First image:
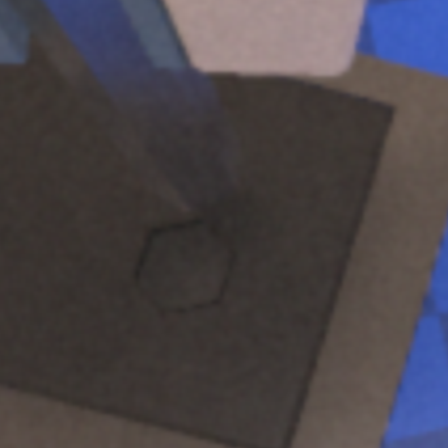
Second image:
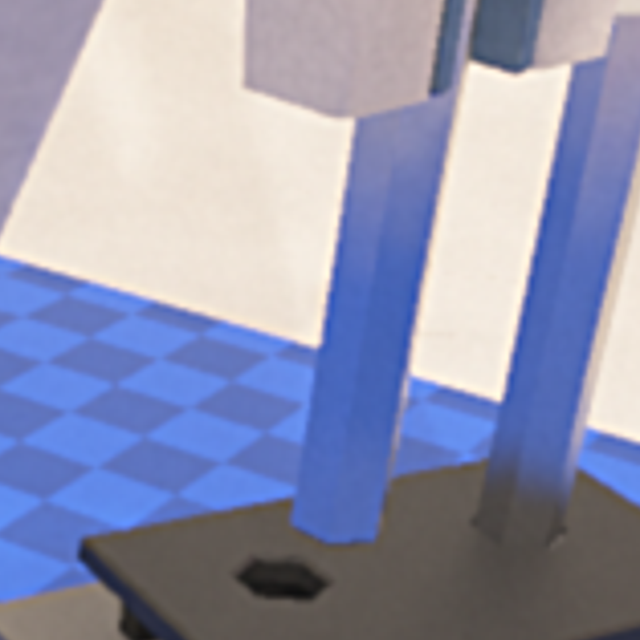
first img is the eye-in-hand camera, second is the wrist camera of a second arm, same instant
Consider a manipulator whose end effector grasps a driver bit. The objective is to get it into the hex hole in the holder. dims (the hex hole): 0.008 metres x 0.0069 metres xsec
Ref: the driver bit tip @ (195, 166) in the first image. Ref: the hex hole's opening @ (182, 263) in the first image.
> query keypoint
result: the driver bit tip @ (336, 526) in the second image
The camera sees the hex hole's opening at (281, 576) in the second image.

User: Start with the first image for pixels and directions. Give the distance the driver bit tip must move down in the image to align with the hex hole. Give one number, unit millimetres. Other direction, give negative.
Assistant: 6.0

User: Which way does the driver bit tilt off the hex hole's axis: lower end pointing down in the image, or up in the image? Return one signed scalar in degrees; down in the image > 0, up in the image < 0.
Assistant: 0

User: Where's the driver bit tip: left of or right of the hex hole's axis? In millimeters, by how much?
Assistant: Right, 1.7 mm

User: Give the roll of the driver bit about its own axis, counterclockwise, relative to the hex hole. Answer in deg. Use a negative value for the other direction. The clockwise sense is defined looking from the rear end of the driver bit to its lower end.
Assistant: 15
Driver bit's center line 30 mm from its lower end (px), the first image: (118, 38)
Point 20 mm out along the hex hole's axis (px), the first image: (138, 206)
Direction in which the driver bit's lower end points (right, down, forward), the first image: [-0.10, 0.28, 0.95]
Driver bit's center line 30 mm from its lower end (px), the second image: (402, 143)
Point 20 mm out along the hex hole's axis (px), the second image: (315, 350)
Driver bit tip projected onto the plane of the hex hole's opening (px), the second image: (322, 612)
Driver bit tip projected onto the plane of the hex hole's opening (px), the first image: (209, 190)
